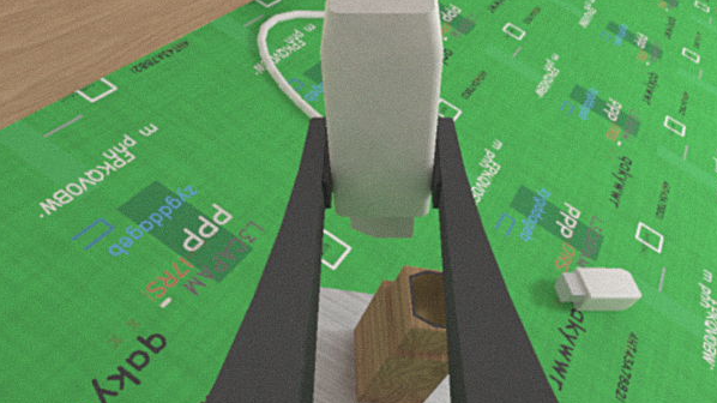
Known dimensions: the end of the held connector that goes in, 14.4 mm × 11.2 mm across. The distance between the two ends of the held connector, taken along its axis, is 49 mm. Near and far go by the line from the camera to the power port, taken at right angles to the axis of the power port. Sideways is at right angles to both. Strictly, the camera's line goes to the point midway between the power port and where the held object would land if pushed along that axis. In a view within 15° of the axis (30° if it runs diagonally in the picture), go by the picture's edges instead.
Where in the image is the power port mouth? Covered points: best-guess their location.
[435, 298]
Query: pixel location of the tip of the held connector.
[381, 207]
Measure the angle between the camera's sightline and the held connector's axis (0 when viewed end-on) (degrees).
38 degrees
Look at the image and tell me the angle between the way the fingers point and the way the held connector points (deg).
90 degrees
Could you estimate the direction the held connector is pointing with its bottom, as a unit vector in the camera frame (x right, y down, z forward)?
[0.00, 0.68, 0.73]
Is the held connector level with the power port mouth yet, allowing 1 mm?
No
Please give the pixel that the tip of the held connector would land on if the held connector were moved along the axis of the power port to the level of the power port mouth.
[323, 319]
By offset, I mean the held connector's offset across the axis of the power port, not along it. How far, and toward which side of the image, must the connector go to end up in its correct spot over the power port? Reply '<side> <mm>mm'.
right 20.1mm
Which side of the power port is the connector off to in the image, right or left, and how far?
Left, 20.1 mm
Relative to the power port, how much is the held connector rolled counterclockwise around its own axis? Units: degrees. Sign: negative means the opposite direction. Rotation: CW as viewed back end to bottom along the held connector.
-3
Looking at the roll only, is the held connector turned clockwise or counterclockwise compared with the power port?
Clockwise
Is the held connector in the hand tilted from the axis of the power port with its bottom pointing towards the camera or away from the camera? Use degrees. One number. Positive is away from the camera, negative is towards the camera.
12
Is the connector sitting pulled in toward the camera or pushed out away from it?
Pulled in toward the camera, 23.6 mm.
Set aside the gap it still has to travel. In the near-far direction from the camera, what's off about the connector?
It's too near the camera.
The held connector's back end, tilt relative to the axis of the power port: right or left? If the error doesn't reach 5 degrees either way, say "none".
Left
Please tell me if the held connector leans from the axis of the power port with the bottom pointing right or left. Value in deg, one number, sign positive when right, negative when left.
15
